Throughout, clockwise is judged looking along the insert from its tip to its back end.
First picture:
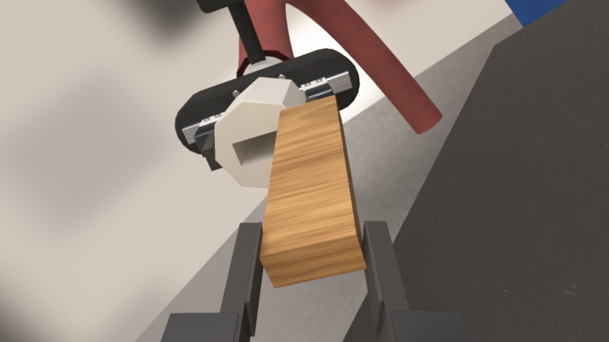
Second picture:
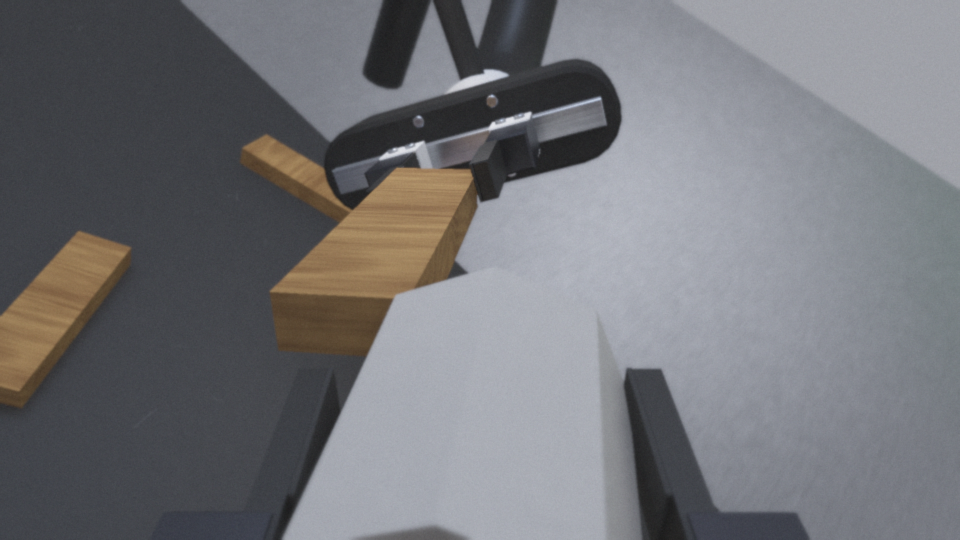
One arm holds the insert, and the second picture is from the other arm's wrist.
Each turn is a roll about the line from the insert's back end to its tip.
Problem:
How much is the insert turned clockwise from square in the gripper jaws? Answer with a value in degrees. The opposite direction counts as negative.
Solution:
+16
